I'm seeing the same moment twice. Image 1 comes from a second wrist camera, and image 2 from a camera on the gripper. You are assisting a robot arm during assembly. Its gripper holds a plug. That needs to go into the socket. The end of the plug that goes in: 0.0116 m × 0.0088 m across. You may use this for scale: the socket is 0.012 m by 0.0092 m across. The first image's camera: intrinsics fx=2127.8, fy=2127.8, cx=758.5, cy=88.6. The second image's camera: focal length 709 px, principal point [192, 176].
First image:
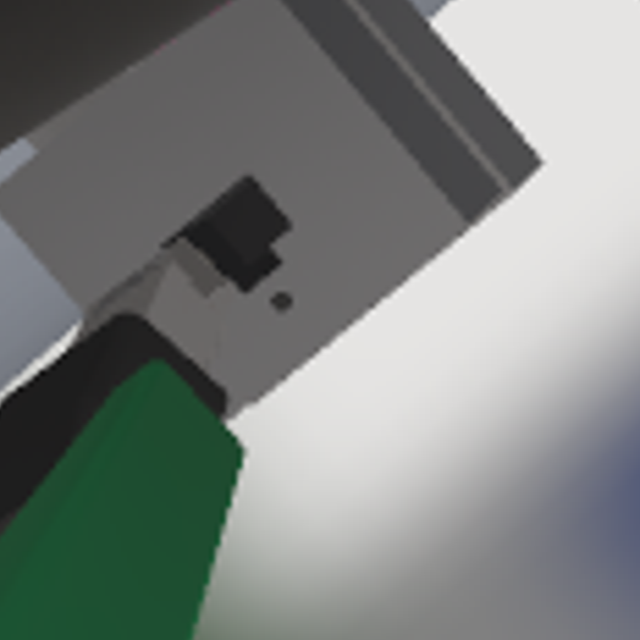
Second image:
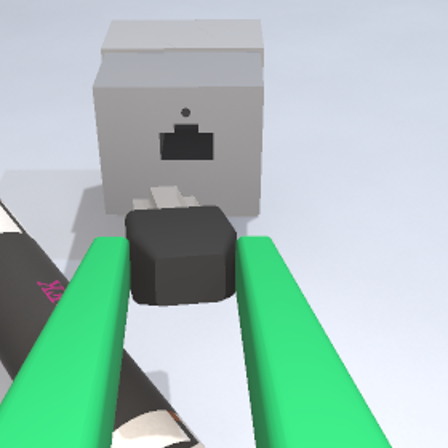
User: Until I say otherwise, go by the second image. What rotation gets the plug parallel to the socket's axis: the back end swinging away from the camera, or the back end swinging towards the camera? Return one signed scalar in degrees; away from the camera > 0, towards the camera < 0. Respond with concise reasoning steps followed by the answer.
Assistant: Tip at [163, 214]
30 mm back along its center line: [187, 273]
If it were straight, that would be at [149, 328]
The difference has a component of 48.7 px towards the camera
At about 5.03 px/mm, that's 48.7 / 5.03 = 9.7 mm
Its back end leans asin(9.7 / 30) = 19° that way, so its tip points away from the camera
Final answer: 19
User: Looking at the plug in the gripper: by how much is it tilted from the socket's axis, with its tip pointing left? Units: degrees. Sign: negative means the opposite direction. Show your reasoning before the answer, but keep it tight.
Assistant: Tip at [163, 214]
30 mm back along its center line: [187, 273]
If it were straight, that would be at [149, 328]
The difference has a component of 32.0 px right
At about 6.69 px/mm, that's 32.0 / 6.69 = 4.8 mm
Its back end leans asin(4.8 / 30) = 9° that way, so its tip points left
Final answer: 9
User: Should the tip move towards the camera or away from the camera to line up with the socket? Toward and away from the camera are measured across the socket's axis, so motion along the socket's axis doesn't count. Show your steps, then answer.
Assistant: The second image: tip at [163, 214], socket at [186, 146]
The first image: tip at [164, 295], socket at [227, 235]
Let g be the gap along the axis, d the offset away from the second image's camera, and s the offset to the right in the second image
s ≈ -3.3 mm
In the second image it looks 13.1 mm out along the axis: 0.5 g + 0.87 d + 0.02 s = 13.1
In the first image it looks 1.3 mm across the axis (down is positive): -1.0 d - 0.01 s = 1.3
Solving: g = 28.5 mm, d = -1.3 mm
Final answer: Away
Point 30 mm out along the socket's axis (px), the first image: [120, 305]
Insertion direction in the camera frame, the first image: [0.06, -0.13, 0.99]
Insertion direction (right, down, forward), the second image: [0.04, -0.53, 0.85]
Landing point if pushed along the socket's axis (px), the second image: [172, 139]
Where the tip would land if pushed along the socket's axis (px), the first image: [260, 229]
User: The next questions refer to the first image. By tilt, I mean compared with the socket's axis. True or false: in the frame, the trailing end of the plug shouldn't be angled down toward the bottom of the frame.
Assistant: True
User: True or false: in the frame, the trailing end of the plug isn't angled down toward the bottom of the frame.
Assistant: False
